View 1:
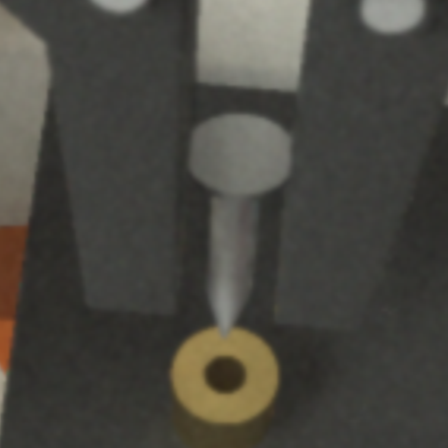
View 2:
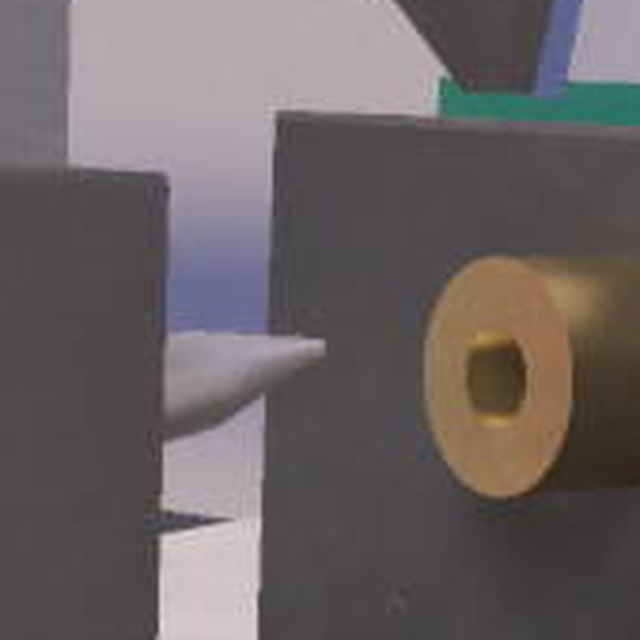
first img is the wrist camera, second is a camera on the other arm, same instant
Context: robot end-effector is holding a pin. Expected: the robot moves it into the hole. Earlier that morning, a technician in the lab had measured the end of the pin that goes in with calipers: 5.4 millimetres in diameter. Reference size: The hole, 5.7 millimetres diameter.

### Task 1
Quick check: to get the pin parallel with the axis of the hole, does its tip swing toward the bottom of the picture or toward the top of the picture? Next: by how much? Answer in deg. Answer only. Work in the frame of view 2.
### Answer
down, 12°

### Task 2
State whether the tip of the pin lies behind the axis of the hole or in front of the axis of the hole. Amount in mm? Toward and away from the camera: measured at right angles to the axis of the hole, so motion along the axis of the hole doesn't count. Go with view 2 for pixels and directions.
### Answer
in front, 1 mm

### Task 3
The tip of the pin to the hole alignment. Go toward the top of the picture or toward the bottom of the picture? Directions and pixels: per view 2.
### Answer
down

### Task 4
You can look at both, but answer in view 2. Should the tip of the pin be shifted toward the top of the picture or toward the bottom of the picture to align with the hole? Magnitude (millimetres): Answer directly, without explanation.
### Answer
down, 2 mm

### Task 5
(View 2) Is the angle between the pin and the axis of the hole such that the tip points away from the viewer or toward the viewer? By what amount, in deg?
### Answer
toward, 1°

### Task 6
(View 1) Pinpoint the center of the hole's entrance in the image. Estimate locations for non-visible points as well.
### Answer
(225, 374)

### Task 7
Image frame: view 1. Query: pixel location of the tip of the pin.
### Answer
(224, 336)

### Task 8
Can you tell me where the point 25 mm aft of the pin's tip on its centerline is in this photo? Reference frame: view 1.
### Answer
(239, 168)

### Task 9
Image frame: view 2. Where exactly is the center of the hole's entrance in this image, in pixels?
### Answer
(495, 377)

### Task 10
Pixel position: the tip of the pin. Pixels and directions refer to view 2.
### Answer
(321, 346)

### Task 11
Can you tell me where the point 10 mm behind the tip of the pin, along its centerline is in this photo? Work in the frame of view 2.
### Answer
(168, 389)

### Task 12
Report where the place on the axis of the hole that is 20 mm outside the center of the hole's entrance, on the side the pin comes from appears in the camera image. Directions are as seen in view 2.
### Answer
(203, 387)

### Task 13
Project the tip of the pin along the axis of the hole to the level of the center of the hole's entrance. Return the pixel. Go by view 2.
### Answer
(503, 341)

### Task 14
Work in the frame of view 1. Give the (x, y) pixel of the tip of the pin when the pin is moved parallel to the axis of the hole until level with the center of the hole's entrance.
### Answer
(219, 388)

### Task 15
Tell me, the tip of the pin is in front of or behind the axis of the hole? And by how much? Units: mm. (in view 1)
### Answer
in front, 2 mm

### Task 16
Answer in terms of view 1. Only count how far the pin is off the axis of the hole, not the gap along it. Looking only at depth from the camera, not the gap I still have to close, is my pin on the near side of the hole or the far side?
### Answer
It's on the near side.

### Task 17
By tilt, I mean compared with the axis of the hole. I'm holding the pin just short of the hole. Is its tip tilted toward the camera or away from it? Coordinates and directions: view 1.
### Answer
Toward the camera.

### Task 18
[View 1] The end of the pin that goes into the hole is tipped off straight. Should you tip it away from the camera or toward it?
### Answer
away
